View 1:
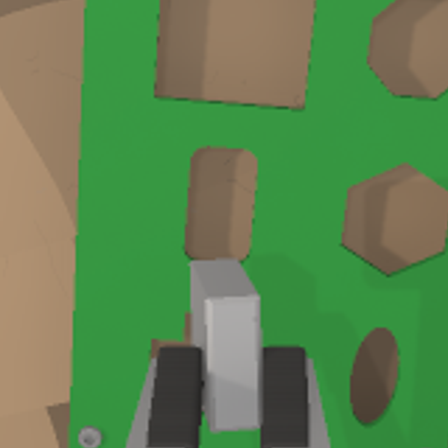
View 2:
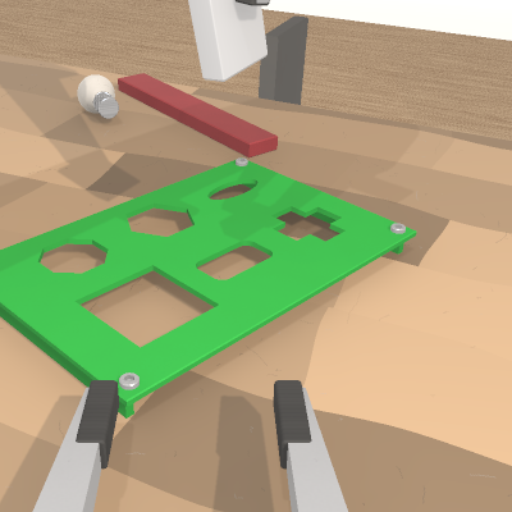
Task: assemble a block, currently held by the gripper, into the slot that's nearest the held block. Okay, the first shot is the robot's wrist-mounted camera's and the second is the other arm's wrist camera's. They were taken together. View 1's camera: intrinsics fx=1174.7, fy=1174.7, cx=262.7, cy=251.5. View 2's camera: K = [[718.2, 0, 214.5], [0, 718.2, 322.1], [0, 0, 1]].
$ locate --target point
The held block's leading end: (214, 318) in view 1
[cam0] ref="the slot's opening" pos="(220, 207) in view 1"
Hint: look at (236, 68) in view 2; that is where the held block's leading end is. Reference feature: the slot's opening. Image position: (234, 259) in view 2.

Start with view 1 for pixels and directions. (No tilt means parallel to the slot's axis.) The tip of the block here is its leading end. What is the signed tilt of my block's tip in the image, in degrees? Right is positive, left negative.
-7°
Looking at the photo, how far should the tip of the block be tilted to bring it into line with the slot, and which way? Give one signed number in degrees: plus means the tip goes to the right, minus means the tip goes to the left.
7°
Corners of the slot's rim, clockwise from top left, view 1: (191, 144), (259, 150), (248, 267), (182, 262)
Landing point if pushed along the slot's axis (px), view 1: (217, 189)
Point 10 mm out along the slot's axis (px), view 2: (235, 235)
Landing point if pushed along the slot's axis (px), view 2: (228, 264)
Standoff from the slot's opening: 71.2 mm
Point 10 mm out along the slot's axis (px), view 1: (220, 222)
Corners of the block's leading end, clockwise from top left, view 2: (205, 80), (247, 55), (266, 57), (224, 82)
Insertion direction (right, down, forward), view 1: [-0.03, -0.38, 0.93]
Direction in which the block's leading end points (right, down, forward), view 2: [0.18, 0.78, 0.60]
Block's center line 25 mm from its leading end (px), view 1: (234, 363)
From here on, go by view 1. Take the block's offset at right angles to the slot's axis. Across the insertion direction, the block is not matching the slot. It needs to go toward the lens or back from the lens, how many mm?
Back from the lens, 4.4 mm.
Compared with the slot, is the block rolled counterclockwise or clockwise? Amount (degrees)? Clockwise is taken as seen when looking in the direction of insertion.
Counterclockwise, 5°
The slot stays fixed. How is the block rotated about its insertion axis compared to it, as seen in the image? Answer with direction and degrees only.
counterclockwise 5 degrees
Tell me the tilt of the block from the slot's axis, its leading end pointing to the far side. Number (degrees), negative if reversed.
+9
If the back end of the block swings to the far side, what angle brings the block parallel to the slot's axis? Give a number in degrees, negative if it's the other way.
+9
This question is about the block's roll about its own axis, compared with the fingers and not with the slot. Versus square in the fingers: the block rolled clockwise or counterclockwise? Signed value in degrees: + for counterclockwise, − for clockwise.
+1
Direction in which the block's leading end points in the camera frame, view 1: [-0.16, -0.23, 0.96]
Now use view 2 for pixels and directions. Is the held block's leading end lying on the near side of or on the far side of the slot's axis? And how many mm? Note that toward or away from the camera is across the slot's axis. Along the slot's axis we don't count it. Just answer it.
Near side, 3.9 mm
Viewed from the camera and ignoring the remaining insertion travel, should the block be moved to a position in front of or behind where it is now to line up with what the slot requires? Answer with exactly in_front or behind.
behind
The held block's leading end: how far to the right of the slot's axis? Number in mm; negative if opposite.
-2.2
